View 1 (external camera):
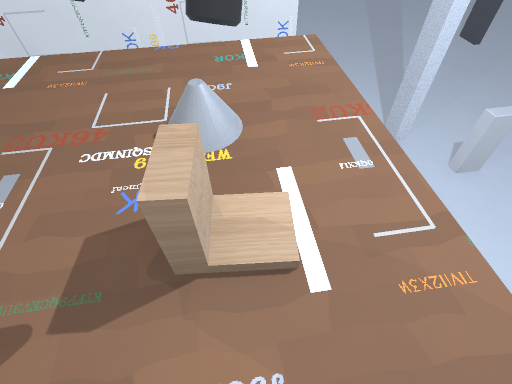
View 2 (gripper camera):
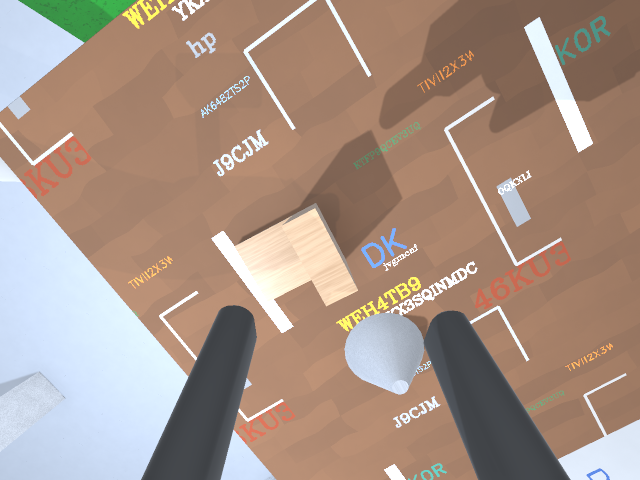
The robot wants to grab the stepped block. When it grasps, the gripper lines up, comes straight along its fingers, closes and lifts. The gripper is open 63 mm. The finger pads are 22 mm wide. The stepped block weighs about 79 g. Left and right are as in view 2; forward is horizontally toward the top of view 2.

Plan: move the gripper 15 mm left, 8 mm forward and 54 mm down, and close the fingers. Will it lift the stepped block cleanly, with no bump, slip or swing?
No

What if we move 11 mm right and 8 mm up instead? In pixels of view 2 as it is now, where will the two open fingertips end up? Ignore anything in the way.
[282, 337] and [466, 341]

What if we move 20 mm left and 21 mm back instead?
[208, 373] and [371, 377]
